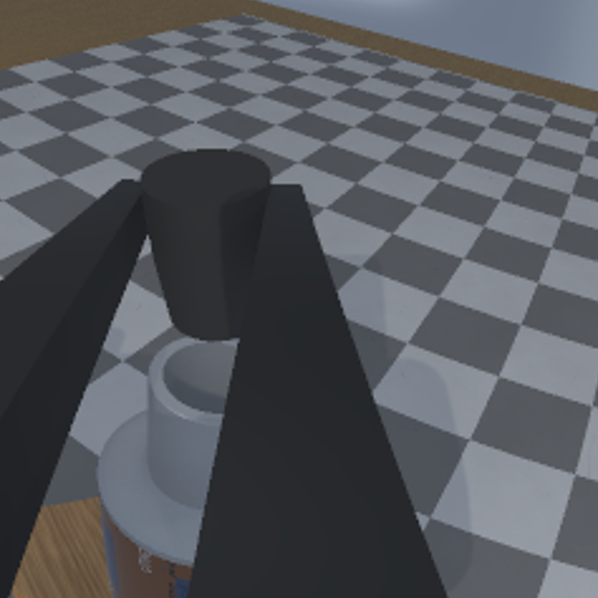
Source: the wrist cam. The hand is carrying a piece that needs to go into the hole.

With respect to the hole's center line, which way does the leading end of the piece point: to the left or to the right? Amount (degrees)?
Right, 9°
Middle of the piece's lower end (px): [217, 311]
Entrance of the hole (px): [215, 376]
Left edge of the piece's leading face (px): [170, 311]
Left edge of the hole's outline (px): [162, 369]
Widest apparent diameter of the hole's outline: 106 px
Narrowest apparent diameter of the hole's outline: 70 px
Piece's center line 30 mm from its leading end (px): [206, 193]
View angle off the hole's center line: 46°
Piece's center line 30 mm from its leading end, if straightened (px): [229, 195]
